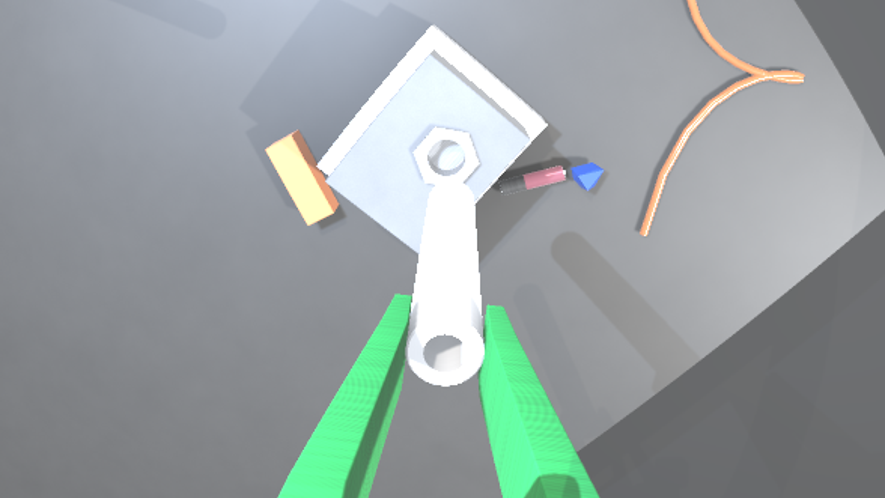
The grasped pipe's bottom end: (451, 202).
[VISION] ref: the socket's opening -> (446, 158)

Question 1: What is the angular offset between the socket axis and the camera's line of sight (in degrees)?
13
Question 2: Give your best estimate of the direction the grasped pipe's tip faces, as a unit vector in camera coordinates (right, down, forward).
[-0.09, -0.43, 0.90]
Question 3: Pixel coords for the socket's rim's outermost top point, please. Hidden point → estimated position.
(445, 139)
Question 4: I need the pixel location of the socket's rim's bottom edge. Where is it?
(447, 176)
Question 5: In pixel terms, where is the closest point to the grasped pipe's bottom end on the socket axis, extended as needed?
(441, 202)
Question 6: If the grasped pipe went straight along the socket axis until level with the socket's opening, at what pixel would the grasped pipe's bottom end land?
(453, 158)
